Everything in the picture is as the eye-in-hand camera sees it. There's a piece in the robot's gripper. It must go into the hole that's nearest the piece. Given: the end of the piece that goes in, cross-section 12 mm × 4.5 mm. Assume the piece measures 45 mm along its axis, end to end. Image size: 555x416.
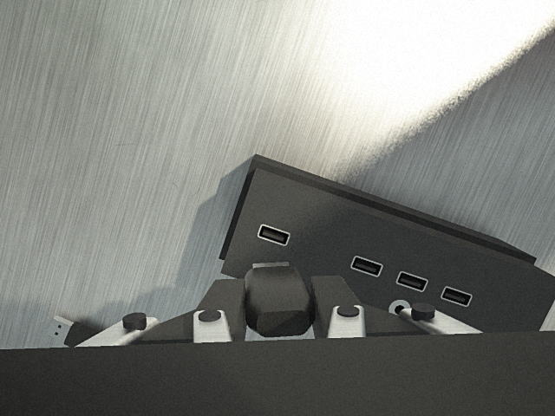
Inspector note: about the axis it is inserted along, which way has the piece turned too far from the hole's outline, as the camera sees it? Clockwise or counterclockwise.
counterclockwise
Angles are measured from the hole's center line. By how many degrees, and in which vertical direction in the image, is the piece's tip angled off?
3.1° down
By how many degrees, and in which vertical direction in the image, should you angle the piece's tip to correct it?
3.1° up
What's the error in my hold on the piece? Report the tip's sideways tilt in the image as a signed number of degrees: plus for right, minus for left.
-4.1°
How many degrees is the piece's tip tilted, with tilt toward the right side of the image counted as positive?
-4.1°
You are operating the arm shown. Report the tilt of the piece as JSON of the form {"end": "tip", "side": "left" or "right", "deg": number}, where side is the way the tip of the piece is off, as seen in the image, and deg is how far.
{"end": "tip", "side": "left", "deg": 4.1}
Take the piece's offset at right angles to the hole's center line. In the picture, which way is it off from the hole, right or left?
left
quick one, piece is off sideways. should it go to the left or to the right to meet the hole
to the right
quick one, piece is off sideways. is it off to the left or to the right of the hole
to the left
